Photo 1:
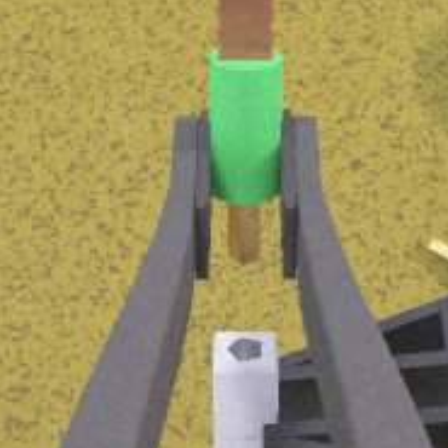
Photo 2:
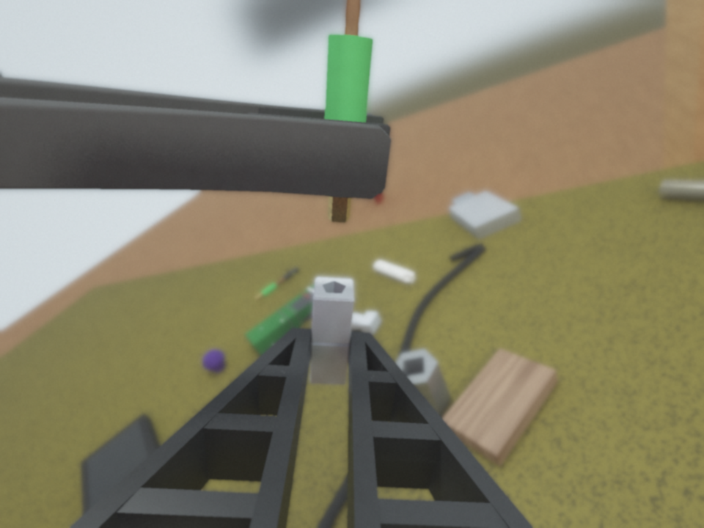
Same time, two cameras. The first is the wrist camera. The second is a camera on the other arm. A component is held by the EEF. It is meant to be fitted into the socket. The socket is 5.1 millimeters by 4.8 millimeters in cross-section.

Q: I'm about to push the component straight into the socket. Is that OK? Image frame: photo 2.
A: Yes. It's lined up and straight, so guide it straight in.
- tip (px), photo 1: [245, 255]
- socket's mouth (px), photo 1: [245, 349]
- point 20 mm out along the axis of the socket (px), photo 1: [245, 223]
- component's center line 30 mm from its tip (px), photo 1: [245, 50]
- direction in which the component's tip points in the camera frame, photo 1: [0.00, 0.91, 0.40]
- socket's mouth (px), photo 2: [334, 287]
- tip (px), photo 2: [338, 219]
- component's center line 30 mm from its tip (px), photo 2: [351, 29]
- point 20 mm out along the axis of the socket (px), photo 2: [340, 193]
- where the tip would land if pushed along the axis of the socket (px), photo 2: [334, 287]
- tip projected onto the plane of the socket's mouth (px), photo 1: [245, 349]
